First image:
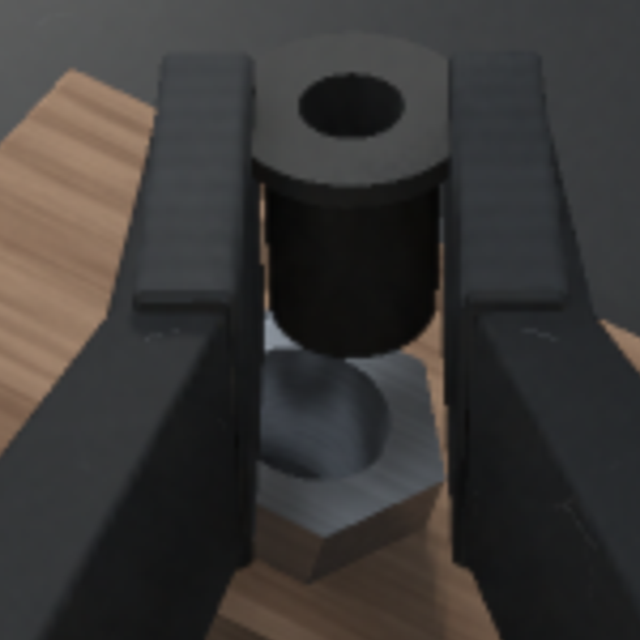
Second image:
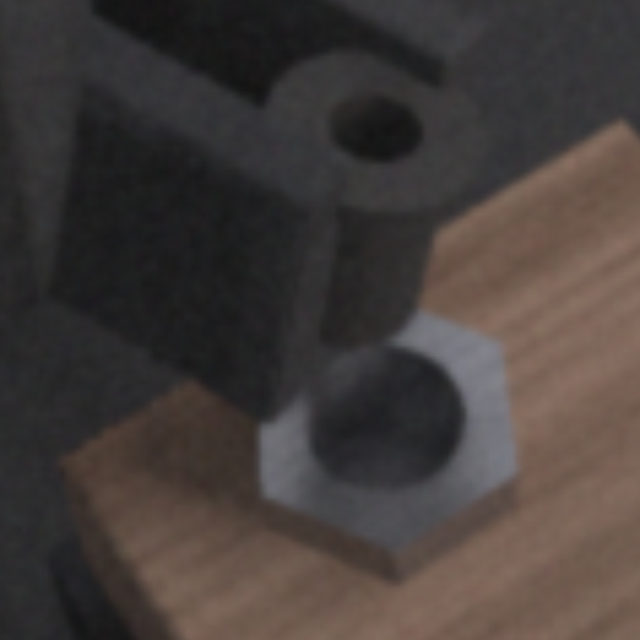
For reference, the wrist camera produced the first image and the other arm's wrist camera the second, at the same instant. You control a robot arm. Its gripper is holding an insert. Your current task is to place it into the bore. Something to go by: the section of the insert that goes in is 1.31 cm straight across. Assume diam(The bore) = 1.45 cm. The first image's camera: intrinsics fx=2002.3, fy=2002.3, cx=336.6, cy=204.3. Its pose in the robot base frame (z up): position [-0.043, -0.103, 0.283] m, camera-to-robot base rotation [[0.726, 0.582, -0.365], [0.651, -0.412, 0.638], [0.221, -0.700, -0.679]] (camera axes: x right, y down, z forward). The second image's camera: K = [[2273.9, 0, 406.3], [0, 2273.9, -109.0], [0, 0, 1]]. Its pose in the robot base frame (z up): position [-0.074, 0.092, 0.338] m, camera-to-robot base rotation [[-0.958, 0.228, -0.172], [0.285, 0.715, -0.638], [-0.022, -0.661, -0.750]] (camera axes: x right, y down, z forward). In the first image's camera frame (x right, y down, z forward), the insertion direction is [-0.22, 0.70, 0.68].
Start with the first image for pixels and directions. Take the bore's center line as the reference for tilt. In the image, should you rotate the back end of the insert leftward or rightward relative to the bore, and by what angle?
Rightward, 14°

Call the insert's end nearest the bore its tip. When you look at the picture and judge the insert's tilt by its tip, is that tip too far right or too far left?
The tip is too far right.

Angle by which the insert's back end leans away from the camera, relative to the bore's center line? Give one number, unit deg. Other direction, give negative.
0

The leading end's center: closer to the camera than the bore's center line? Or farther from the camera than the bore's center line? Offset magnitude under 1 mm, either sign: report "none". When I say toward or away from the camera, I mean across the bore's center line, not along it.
closer

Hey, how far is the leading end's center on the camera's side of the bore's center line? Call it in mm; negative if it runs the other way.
3.7
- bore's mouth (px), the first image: [308, 411]
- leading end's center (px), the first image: [353, 299]
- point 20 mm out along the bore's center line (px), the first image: [363, 249]
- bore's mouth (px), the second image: [384, 416]
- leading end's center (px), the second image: [343, 286]
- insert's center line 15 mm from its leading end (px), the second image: [368, 162]
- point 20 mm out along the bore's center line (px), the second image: [377, 298]
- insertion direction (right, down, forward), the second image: [0.02, 0.66, 0.75]
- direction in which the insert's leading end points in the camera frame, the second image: [-0.15, 0.77, 0.62]
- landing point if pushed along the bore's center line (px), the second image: [351, 394]
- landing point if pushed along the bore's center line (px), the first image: [303, 445]
